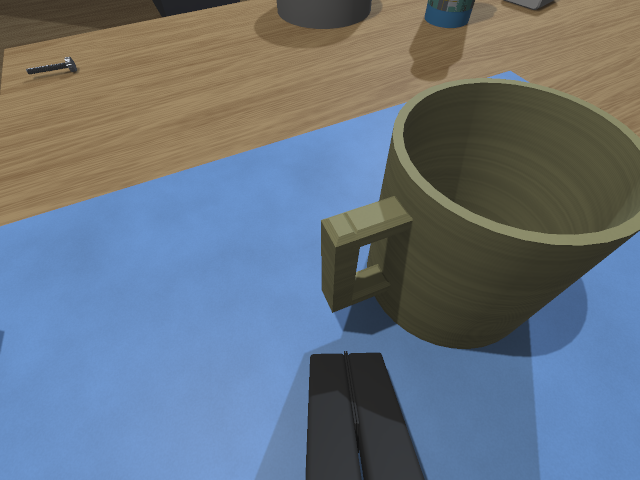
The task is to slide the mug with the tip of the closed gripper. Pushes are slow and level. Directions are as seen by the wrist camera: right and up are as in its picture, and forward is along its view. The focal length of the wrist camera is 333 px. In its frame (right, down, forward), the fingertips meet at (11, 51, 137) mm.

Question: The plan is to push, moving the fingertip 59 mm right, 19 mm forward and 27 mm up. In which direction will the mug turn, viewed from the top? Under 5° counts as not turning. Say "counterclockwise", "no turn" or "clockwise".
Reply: counterclockwise

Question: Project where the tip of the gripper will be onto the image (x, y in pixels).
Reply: (467, 290)

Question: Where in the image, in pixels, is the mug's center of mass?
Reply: (456, 236)

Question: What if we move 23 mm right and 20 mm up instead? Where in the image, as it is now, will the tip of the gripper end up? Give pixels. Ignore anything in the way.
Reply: (401, 313)

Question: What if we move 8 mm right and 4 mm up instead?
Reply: (365, 353)
